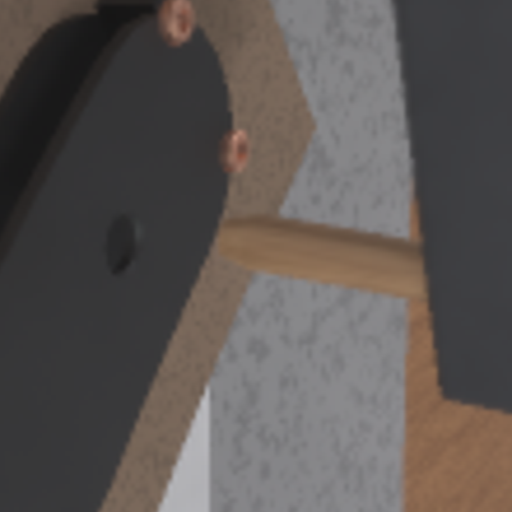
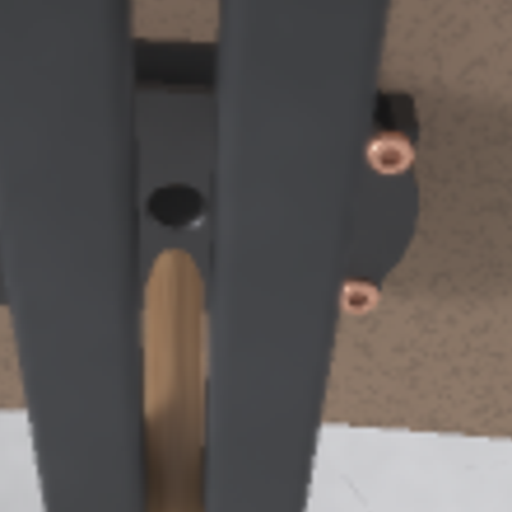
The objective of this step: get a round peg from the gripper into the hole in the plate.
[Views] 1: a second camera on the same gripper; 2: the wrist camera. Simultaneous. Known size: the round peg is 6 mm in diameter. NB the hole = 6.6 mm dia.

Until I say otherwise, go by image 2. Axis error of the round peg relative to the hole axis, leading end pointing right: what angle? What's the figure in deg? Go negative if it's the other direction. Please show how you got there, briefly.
Leading end at (175, 261)
30 mm back along its center line: (175, 489)
If it were straight, that would be at (174, 463)
The difference has a component of 0.5 px right
At about 10.19 px/mm, that's 0.5 / 10.19 = 0.0 mm
Its rear end leans asin(0.0 / 30) = 0° that way
So: 0
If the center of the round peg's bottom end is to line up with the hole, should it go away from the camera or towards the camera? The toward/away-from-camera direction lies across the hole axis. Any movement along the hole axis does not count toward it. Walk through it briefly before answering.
Image 2: leading end at (175, 261), hole at (176, 208)
Image 1: leading end at (225, 236), hole at (124, 244)
Let g be the gap along the axis, d the offset away from image 2's camera, and s the offset to the right in image 2
s ≈ -0.1 mm
In image 2 it looks 6.0 mm out along the axis: 0.62 g + 0.79 d = 6.0
In image 1 it looks 10.4 mm out along the axis: 0.86 g + 0.44 d + 0.27 s = 10.4
Solving: g = 13.8 mm, d = -3.2 mm
So: away
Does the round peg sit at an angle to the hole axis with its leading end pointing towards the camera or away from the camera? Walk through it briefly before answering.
If it were straight, the round peg would be seen about 40° from end-on
It's seen about 49° from end-on
Its rear end leans 49 - 40 = 9° away from the camera, so its leading end points towards the camera
So: towards
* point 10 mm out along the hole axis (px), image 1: (203, 250)
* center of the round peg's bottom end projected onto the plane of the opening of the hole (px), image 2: (175, 187)
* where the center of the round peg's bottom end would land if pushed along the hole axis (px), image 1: (112, 228)
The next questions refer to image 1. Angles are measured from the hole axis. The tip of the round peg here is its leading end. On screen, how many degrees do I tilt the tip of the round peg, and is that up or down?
4°, down
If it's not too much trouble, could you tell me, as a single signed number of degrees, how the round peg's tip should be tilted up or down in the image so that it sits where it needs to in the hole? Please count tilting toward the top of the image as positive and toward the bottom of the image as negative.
-4°
